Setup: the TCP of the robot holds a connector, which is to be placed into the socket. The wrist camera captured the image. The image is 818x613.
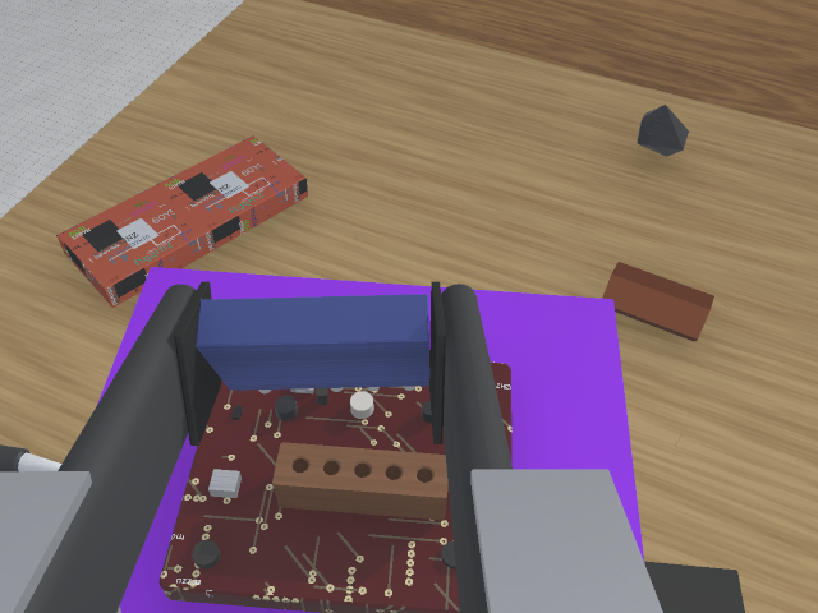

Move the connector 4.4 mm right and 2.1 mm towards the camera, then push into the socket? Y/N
No. Tilt the connector's back end 5° right and 16° away from the camera, pivoting on its leading end. Twist it 5° clockwise, as seen from its back end. Then make that move, and slide it straight in.
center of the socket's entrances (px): (362, 469)
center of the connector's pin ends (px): (337, 385)
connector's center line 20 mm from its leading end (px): (325, 354)
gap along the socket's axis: 35.6 mm
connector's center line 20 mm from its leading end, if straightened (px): (332, 329)
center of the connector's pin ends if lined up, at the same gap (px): (357, 391)
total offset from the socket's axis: 4.9 mm
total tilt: 17°
